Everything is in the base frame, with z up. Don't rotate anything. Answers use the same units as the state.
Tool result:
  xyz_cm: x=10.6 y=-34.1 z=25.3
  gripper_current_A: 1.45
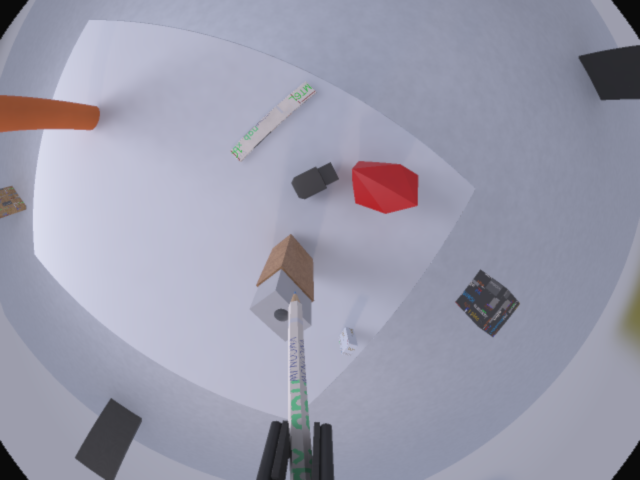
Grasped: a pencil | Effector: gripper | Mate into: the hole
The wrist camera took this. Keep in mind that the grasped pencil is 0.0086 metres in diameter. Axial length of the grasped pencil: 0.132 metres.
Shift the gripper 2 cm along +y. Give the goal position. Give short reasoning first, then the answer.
Now at x=10.6 y=-34.1 z=25.3
Move by x=0.0 y=2.0 z=0.0
x: 10.6 + 0.0 = 10.6
y: -34.1 + 2.0 = -32.1
z: 25.3 + 0.0 = 25.3
Answer: x=10.6 y=-32.1 z=25.3
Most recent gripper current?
1.45 A
